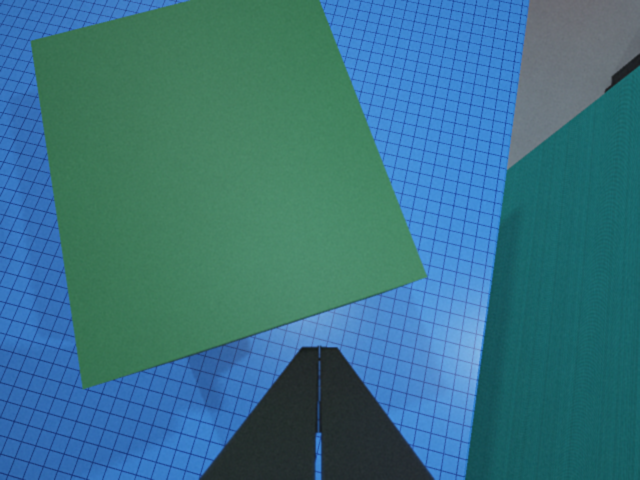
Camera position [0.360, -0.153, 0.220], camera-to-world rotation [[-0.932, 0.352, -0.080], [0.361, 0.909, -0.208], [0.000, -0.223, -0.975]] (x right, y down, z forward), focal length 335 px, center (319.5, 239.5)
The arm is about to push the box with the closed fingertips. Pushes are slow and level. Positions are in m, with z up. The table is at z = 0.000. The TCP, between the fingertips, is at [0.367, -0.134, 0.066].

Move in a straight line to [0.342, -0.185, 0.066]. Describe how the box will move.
It slides, and turns counterclockwise by about 15° (seen from above).

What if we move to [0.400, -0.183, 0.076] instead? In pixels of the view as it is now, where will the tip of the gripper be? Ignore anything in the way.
[207, 284]

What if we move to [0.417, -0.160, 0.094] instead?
[163, 359]

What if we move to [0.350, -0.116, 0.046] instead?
[366, 380]

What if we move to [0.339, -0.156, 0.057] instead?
[358, 294]

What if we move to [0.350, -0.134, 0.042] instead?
[351, 344]

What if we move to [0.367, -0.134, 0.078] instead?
[319, 368]
